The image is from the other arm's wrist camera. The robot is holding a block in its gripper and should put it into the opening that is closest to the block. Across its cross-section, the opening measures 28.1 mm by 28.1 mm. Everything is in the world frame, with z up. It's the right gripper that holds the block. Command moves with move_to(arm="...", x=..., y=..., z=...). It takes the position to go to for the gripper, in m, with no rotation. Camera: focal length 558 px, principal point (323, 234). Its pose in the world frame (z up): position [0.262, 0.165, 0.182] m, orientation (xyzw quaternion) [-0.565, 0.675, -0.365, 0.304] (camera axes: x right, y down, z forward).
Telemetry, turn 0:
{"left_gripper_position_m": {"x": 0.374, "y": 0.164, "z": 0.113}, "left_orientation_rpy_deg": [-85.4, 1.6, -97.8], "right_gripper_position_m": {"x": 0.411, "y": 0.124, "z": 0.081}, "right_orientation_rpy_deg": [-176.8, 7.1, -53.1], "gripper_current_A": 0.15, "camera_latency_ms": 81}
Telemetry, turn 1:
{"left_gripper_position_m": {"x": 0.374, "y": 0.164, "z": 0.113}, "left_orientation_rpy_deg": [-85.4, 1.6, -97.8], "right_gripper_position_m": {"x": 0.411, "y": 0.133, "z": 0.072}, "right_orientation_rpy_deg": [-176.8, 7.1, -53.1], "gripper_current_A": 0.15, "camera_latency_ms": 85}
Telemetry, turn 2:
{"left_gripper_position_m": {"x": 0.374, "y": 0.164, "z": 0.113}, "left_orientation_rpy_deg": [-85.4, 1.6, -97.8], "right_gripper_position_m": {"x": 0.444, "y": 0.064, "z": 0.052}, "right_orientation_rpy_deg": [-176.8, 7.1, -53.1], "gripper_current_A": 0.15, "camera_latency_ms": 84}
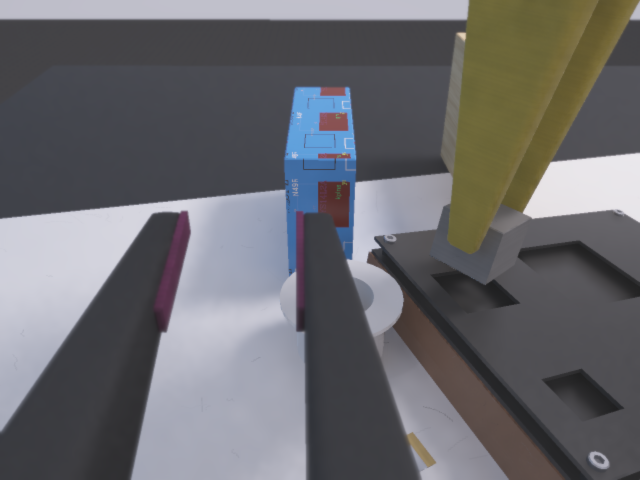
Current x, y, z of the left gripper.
{"x": 0.374, "y": 0.164, "z": 0.113}
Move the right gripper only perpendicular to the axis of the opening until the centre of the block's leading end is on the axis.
move_to(arm="right", x=0.438, y=0.062, z=0.052)
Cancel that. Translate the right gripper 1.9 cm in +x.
move_to(arm="right", x=0.463, y=0.064, z=0.052)
